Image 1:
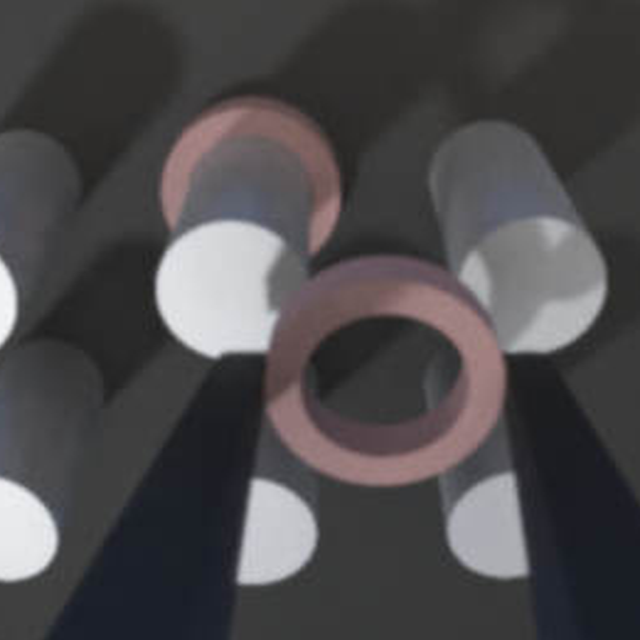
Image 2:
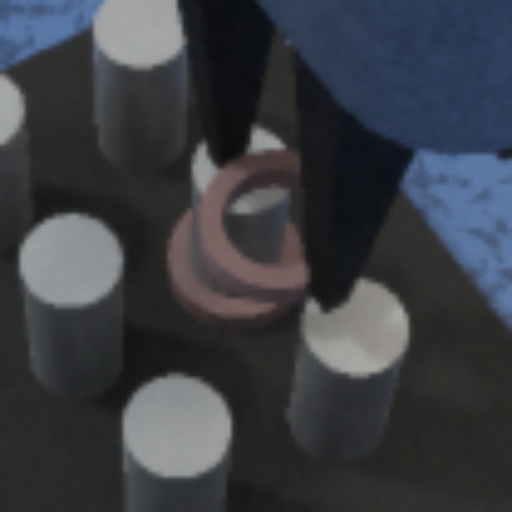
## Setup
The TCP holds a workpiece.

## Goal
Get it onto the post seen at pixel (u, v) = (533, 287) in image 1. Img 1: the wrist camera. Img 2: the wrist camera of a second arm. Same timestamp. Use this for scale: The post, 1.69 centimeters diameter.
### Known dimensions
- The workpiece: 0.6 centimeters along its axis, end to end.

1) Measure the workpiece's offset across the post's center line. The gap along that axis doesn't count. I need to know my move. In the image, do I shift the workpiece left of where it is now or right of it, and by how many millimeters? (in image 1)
Right of it, 17.8 mm
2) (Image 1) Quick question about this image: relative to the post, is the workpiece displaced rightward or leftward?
It's displaced leftward.
